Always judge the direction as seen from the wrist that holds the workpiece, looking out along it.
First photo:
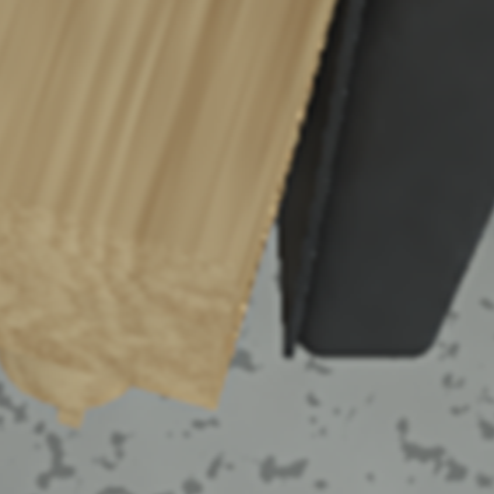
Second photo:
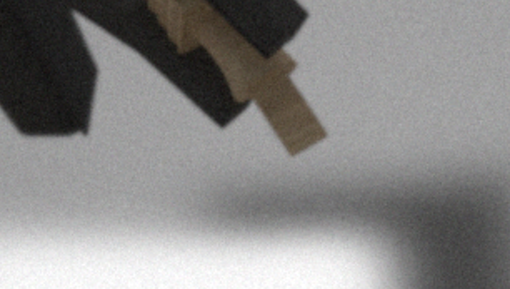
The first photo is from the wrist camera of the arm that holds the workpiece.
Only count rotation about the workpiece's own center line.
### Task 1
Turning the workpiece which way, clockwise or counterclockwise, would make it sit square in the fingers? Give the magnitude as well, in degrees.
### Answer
17° counterclockwise
